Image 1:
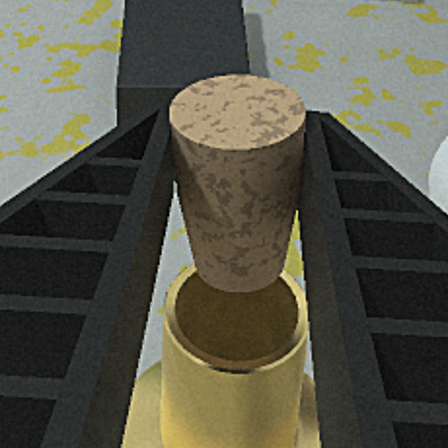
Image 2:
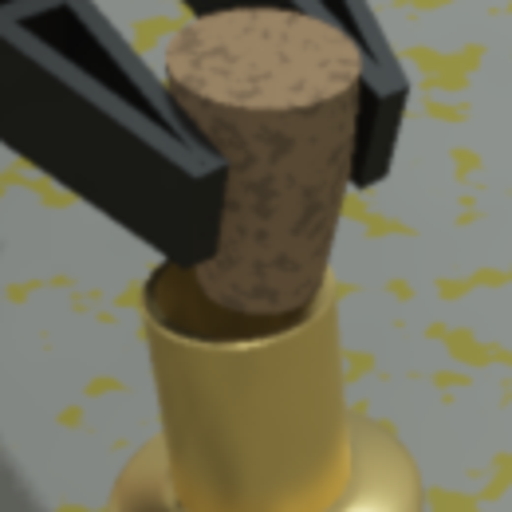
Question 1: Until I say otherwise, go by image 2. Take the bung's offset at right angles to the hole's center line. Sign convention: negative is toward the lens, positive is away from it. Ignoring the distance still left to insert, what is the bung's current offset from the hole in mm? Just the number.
-5
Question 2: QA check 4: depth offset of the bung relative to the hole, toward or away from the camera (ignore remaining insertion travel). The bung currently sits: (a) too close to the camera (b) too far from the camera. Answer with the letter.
a
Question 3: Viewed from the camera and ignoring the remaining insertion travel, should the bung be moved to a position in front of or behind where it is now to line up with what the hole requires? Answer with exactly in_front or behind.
behind
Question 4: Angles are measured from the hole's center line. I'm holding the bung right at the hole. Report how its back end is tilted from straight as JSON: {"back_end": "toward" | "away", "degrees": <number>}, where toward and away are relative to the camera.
{"back_end": "toward", "degrees": 2}
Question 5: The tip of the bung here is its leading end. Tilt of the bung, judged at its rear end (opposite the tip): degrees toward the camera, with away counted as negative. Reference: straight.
2°
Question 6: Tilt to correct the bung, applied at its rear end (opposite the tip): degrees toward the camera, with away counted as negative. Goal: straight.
-2°
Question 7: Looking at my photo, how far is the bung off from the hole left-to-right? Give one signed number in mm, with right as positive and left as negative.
+3 mm
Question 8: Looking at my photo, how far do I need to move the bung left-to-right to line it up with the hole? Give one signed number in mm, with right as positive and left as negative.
-3 mm
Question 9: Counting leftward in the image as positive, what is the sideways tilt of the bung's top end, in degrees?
-6°
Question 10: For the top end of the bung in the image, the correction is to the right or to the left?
left
